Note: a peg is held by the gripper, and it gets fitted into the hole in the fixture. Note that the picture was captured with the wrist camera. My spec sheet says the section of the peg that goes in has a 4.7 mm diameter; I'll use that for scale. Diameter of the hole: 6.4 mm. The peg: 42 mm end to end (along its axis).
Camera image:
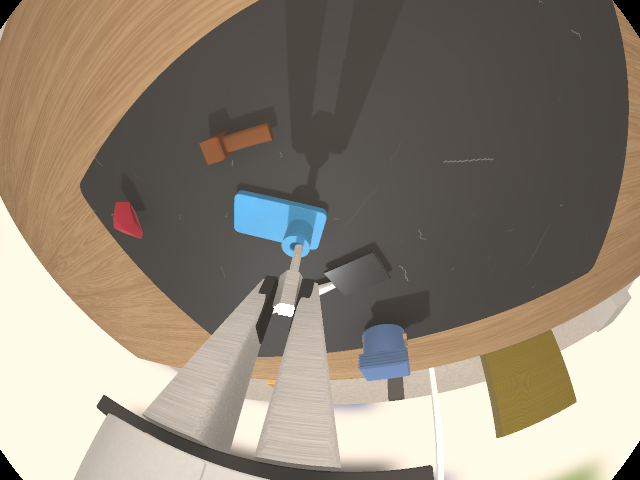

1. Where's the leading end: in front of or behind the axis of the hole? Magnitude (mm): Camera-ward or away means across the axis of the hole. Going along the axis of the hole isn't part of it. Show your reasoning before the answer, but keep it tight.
Leading end at [298, 247], hole at [295, 247]
Gap along the axis ≈ 1.0 mm
Pushed straight in, it lands at [299, 246]
Its miss has a component of 1.8 px toward the viewer
Scale that way ≈ 1.33 px/mm
Offset = 1.8 / 1.33 = 1.4 mm
Answer: 1.4 mm in front
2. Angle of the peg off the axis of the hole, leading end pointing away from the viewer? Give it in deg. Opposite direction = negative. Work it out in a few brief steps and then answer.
If it were straight, the peg would be seen about 41° from end-on
It's seen about 42° from end-on
Its tail end leans 42 - 41 = 1° away from the viewer, so its leading end points toward the viewer
Answer: -1
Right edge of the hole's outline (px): [301, 248]
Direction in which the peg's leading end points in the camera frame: [0.08, -0.63, 0.78]
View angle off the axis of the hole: 42°
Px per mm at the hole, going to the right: 1.8
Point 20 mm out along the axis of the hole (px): [289, 272]
